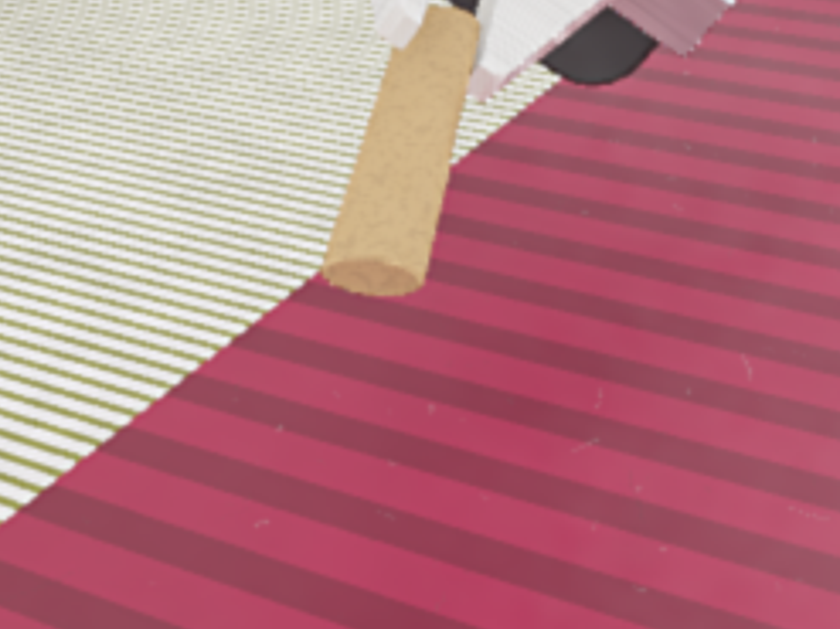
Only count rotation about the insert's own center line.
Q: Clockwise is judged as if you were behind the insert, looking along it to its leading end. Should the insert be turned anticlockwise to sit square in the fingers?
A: Yes
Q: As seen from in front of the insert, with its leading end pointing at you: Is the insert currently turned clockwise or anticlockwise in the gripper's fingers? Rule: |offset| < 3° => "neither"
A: Anticlockwise
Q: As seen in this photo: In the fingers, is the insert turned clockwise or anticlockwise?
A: Anticlockwise
